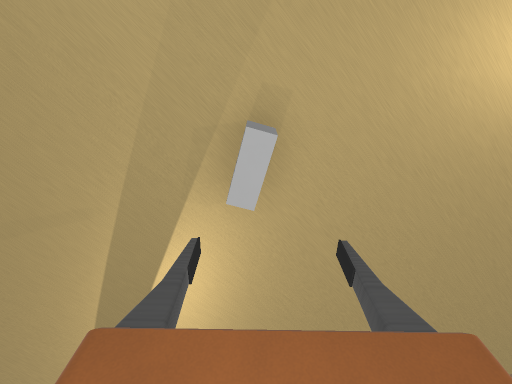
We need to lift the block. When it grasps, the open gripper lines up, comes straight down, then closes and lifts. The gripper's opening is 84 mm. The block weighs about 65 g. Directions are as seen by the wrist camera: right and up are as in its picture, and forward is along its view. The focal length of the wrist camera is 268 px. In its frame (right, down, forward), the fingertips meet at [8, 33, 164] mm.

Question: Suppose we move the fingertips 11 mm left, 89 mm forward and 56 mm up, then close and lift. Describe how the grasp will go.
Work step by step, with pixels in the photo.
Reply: Open fingertips: [208, 166] and [296, 168]
Their height above the table: 27 mm
Way in: clear.
The fingers overlap it by 5 mm from their tips.
Width at the pads: 32 mm
Once gripped, the pads press on it about 15° from head-on.
Weight: about 65 g
Center of mass: [250, 166], 2 mm horizontally from the middle of where it's gripped
The pads can hold that.
Answer: It's held firmly, and lifts cleanly.

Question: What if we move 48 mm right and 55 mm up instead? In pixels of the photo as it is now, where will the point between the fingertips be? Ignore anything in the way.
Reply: [347, 156]

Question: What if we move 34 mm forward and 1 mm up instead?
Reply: [266, 235]
